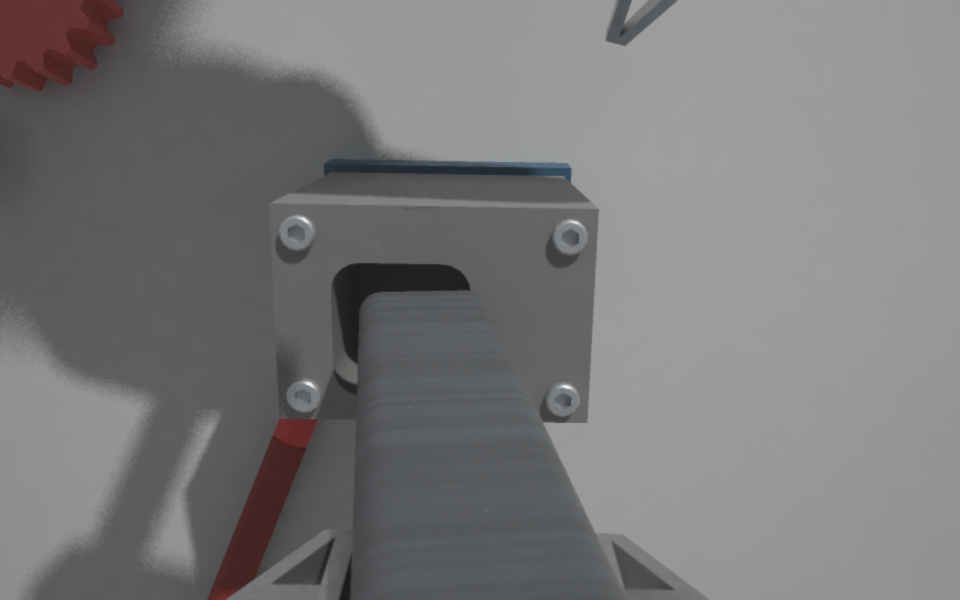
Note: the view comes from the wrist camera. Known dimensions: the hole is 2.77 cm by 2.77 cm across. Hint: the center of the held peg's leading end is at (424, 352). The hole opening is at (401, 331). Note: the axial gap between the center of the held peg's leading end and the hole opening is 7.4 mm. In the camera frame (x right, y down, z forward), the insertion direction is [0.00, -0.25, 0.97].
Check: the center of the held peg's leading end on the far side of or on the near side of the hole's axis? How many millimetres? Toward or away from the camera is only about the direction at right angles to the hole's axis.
0 mm
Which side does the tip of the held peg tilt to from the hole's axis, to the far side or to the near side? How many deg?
Near side, 1 deg
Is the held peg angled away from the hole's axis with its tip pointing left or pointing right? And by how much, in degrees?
Left, 8 deg
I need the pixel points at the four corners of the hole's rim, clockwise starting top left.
(329, 262), (471, 264), (469, 397), (333, 395)
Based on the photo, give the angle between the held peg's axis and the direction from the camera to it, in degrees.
21 deg
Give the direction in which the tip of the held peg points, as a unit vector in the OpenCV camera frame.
[-0.13, -0.30, 0.95]
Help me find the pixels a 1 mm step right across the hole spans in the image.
5.0
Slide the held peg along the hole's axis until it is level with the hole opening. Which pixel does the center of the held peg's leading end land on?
(426, 340)
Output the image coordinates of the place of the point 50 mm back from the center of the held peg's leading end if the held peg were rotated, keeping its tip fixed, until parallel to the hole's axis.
(398, 469)
